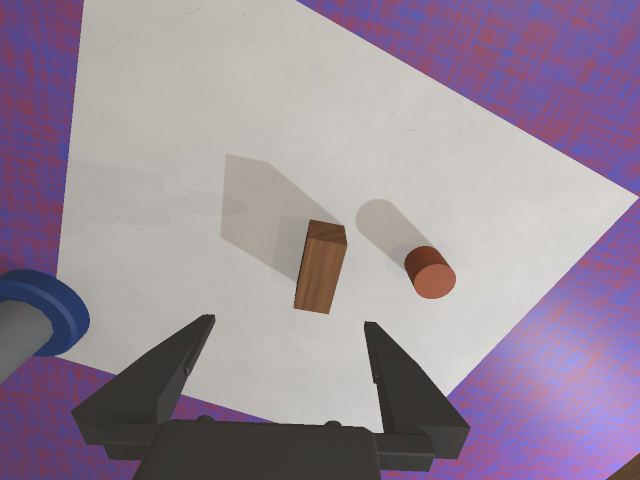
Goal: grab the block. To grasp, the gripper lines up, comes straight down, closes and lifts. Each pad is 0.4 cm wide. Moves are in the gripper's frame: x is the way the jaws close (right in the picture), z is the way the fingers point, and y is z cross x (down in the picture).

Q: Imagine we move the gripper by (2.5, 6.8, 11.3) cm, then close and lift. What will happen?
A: A finger catches its edge, and pushes it aside.

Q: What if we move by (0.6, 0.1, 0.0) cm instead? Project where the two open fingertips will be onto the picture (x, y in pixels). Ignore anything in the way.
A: (229, 319) and (377, 325)

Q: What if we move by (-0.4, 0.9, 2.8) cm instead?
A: (226, 296) and (349, 302)

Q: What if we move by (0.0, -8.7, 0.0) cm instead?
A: (189, 109) and (393, 120)

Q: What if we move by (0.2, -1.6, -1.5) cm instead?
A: (203, 311) and (378, 319)
